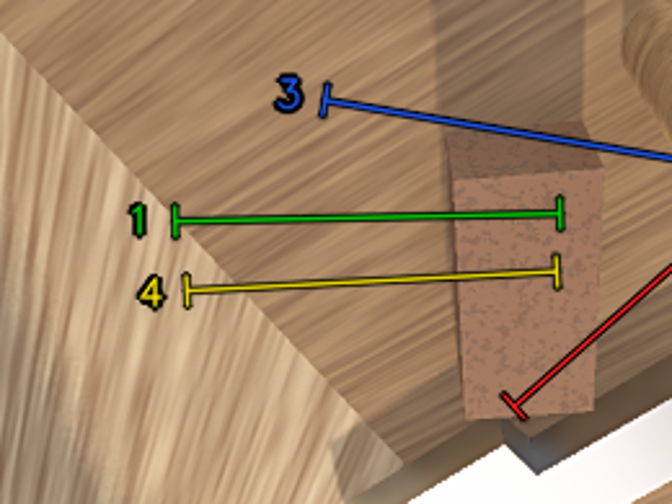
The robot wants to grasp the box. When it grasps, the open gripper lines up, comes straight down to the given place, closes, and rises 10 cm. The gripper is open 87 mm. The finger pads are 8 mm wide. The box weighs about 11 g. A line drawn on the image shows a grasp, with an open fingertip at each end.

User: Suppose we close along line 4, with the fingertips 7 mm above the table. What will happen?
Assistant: A finger hits the box on the way in.
